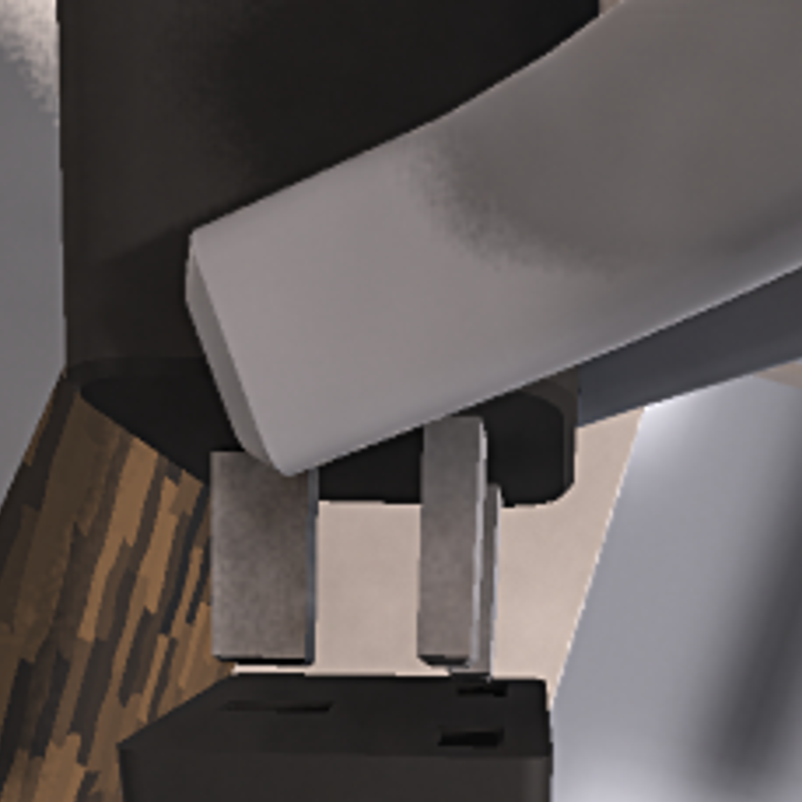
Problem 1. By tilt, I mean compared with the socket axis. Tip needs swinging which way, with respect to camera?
Away from the camera.

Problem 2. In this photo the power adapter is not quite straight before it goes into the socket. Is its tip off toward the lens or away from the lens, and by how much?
Toward the lens, 11°

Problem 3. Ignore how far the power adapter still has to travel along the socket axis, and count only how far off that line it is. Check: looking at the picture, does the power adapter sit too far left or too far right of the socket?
Too far left

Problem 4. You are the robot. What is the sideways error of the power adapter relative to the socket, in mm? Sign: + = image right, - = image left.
-1.1 mm

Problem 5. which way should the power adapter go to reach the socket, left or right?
right

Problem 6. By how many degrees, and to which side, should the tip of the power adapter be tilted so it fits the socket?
3° to the right
